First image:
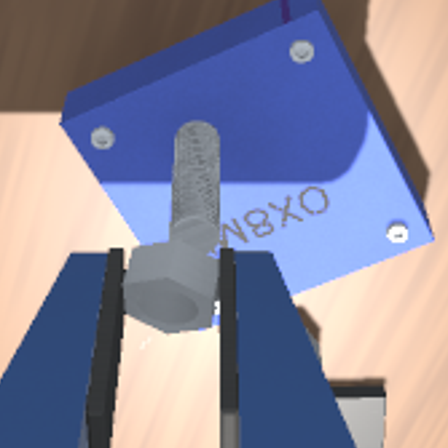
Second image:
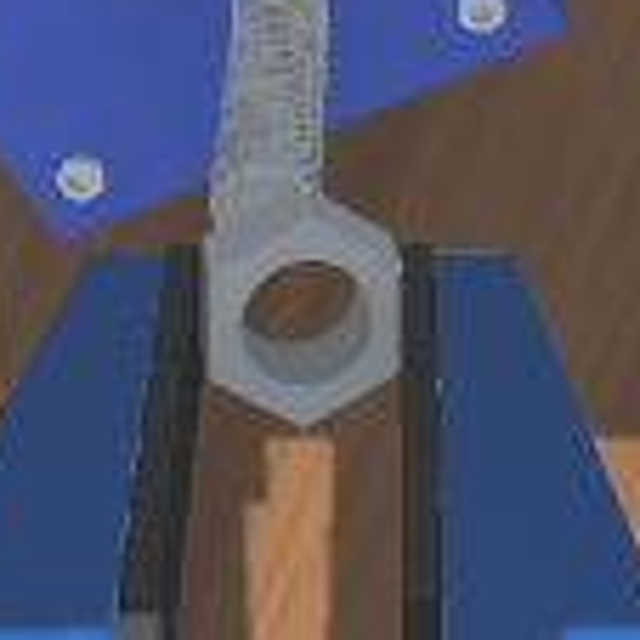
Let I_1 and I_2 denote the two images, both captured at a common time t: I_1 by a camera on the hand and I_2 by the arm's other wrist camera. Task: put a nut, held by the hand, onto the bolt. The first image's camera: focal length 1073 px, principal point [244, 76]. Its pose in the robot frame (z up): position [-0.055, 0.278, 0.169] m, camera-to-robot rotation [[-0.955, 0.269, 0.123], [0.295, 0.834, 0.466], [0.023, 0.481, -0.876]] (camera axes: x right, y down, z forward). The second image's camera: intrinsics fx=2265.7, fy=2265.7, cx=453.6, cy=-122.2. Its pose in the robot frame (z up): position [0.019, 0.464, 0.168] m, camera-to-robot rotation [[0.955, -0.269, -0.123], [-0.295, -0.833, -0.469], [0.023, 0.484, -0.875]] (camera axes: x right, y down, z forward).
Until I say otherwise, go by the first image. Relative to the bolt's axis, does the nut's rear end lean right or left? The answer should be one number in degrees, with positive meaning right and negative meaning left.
-9
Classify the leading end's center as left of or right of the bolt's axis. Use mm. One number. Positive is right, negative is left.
-2.4
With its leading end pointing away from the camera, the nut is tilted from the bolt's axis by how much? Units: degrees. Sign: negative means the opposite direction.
-17
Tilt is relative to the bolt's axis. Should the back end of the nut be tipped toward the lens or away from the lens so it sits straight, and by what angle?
Toward the lens, 17°
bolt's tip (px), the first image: [194, 238]
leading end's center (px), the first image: [176, 267]
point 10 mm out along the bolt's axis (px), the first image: [193, 280]
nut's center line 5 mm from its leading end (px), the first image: [170, 296]
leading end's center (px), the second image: [294, 284]
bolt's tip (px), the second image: [264, 212]
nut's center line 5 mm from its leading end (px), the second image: [303, 312]
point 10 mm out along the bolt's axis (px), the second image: [256, 302]
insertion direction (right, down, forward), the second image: [-0.02, -0.48, 0.87]
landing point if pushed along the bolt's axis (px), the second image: [298, 216]
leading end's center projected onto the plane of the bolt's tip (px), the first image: [178, 235]
